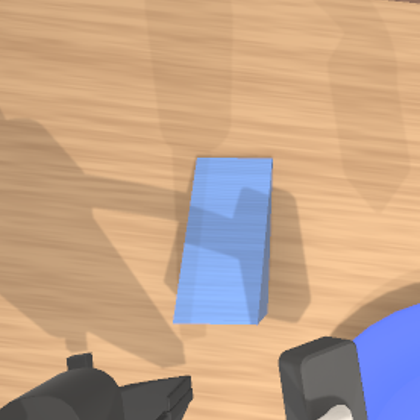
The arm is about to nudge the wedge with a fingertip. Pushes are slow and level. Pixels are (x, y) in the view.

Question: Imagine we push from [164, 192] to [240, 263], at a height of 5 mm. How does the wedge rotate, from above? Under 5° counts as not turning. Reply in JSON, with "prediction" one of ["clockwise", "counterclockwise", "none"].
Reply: {"prediction": "clockwise"}
